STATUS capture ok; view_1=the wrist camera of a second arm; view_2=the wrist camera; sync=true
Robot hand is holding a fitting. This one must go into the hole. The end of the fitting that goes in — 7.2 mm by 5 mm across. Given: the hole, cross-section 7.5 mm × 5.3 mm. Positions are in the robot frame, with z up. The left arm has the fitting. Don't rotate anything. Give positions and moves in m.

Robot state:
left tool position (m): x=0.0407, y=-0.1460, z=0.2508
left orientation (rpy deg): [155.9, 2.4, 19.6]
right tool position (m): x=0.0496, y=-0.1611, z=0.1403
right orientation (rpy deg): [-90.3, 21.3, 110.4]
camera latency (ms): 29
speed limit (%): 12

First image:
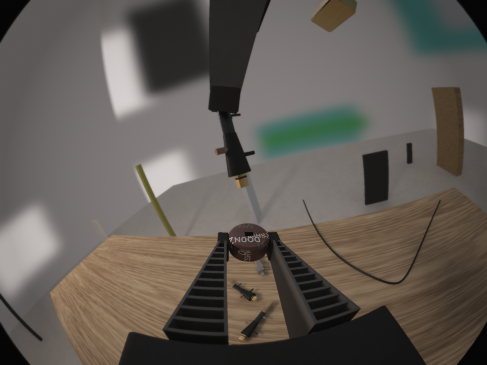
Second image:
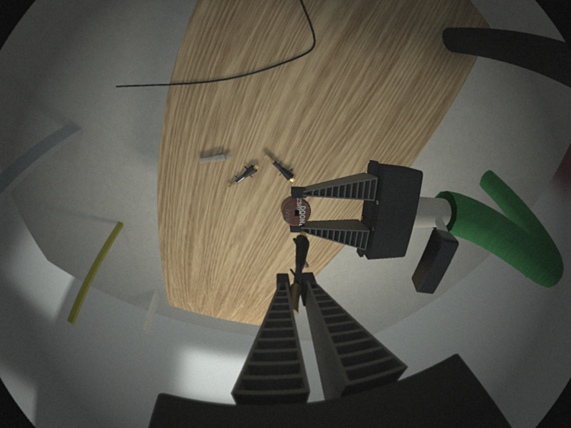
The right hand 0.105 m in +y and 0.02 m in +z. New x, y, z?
x=0.0496, y=-0.0561, z=0.1603
